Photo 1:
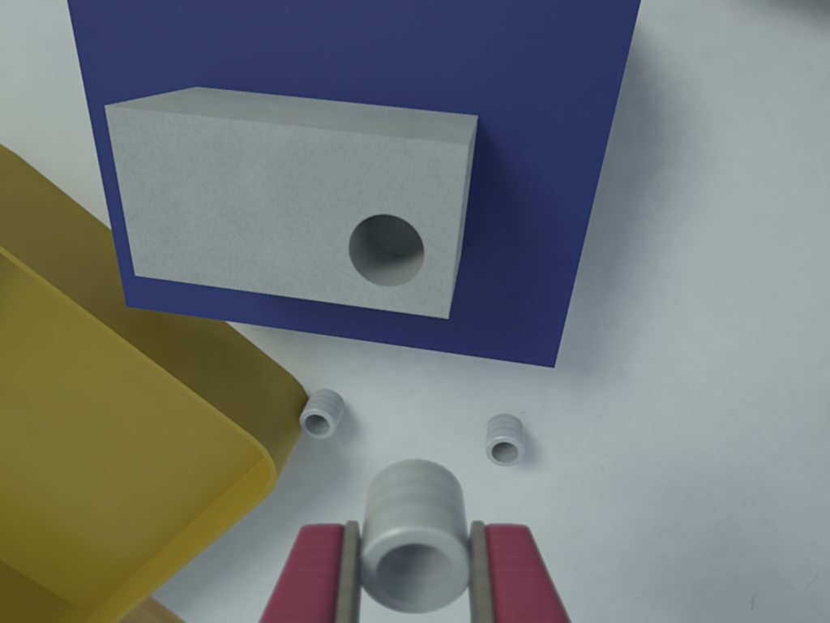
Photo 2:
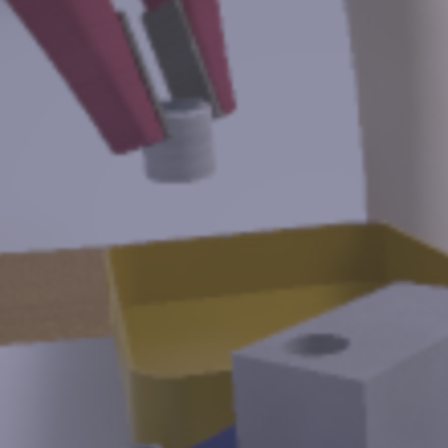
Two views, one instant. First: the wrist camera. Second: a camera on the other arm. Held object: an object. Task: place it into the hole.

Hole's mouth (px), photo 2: [316, 344]
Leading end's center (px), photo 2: [180, 172]
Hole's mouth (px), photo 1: [386, 251]
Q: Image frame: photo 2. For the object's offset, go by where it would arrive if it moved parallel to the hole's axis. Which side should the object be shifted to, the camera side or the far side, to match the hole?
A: The camera side, 6.2 mm.
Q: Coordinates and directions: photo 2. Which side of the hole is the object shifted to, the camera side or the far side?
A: The far side, 6.2 mm.
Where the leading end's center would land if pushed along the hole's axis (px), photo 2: [195, 344]
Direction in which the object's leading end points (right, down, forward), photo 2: [0.03, 0.90, 0.43]
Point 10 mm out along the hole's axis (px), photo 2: [314, 302]
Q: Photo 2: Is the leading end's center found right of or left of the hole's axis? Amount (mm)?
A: 27.6 mm left
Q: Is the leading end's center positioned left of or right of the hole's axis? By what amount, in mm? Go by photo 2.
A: 27.6 mm left
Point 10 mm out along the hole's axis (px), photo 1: [376, 271]
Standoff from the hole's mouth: 40.1 mm
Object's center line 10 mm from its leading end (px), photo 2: [176, 127]
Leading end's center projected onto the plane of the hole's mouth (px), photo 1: [441, 362]
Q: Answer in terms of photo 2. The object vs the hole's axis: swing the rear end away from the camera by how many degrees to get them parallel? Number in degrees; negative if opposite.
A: 11
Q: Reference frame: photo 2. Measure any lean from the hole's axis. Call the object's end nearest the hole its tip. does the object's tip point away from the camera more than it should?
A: yes
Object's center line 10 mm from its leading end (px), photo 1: [414, 547]
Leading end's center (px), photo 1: [414, 499]
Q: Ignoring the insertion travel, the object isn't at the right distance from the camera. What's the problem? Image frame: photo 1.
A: It's too far from the camera.
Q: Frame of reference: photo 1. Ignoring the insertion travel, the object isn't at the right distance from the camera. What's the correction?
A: Bring it closer to the camera.
